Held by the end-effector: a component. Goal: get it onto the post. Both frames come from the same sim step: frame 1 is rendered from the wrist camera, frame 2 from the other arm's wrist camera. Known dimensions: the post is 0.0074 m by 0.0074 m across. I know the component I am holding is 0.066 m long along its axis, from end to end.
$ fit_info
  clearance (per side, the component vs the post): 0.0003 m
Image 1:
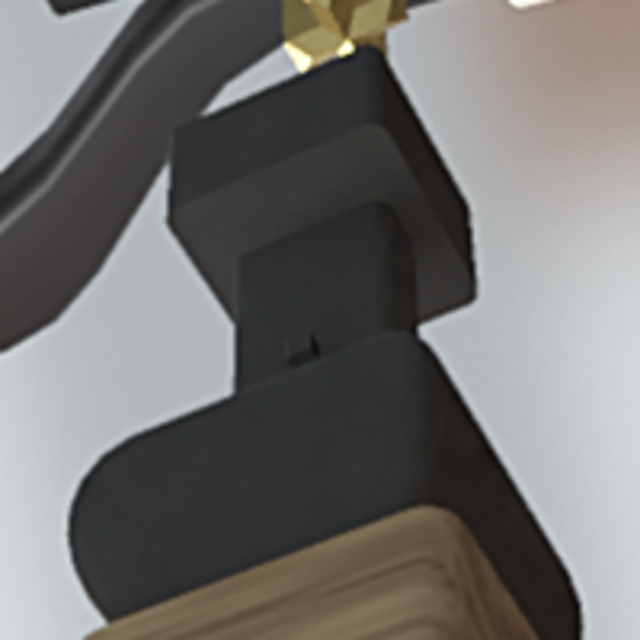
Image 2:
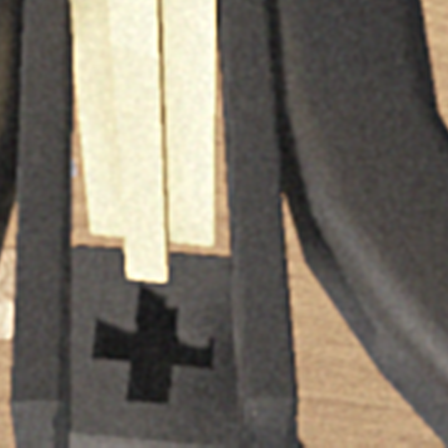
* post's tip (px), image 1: (347, 41)
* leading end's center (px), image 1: (322, 172)
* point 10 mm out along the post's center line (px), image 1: (355, 137)
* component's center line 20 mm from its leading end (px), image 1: (327, 396)
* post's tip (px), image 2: (154, 230)
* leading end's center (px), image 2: (153, 342)
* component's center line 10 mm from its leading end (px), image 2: (161, 403)
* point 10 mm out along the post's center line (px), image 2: (157, 298)
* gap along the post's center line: 12 mm
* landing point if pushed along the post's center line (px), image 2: (149, 264)
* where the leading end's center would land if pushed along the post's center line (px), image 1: (314, 57)
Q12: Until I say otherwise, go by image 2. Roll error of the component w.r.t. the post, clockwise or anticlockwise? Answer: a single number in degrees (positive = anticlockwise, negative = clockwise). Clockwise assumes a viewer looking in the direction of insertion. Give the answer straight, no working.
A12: -1
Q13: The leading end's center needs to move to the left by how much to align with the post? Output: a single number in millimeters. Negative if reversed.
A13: 0
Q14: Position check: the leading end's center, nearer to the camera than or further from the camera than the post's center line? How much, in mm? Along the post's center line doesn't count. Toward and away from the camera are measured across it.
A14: 2 mm nearer
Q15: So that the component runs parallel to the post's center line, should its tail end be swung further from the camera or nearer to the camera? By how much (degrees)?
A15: 1 deg further
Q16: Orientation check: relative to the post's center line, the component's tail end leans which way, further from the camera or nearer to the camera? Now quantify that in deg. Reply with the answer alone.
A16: 1 deg nearer
